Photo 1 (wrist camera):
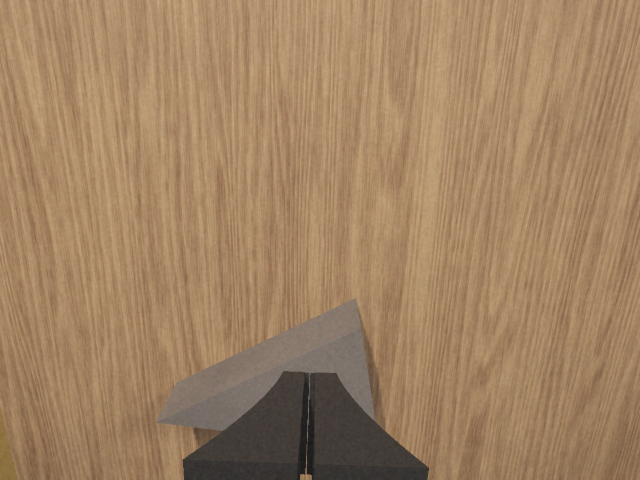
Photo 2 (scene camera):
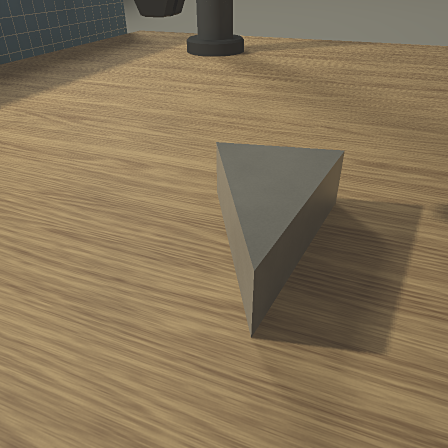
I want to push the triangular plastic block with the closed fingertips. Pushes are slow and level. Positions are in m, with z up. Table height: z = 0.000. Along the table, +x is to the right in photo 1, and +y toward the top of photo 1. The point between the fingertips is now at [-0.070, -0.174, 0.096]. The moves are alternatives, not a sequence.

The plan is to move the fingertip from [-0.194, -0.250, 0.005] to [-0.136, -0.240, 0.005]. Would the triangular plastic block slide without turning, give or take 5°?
Yes.

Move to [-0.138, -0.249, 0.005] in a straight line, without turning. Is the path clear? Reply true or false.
false

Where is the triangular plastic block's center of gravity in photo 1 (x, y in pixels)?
[299, 382]

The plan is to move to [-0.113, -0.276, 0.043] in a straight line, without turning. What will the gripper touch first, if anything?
Nothing

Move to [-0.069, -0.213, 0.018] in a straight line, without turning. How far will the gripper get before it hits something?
About 0.072 m

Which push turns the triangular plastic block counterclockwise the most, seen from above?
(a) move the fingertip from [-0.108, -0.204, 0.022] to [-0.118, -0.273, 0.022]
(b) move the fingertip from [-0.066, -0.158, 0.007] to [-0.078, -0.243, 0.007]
(a)
